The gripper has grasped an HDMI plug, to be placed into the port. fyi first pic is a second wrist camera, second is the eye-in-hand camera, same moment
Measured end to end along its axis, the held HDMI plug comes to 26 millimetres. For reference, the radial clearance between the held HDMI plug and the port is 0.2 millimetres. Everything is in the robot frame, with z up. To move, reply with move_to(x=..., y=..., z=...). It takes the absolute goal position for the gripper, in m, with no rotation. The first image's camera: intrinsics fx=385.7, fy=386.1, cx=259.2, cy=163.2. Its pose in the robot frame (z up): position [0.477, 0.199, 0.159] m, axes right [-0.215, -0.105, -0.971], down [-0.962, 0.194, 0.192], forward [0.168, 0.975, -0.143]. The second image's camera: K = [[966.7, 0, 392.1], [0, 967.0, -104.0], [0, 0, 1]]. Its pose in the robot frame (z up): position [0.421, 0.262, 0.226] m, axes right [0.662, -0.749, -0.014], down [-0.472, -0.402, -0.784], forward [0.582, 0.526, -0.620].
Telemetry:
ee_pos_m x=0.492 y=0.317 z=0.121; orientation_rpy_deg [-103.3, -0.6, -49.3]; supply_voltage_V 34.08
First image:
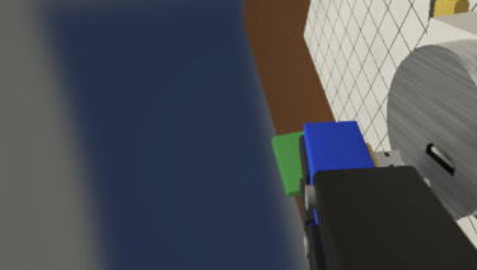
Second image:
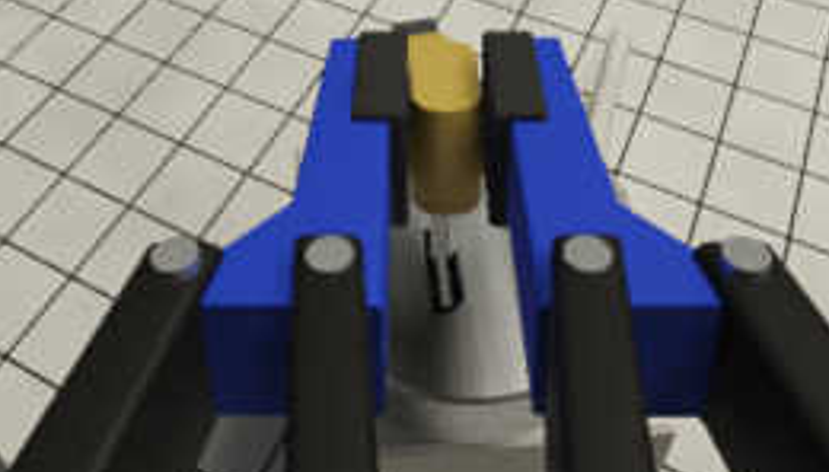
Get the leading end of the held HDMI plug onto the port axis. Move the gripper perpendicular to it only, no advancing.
move_to(x=0.492, y=0.317, z=0.121)
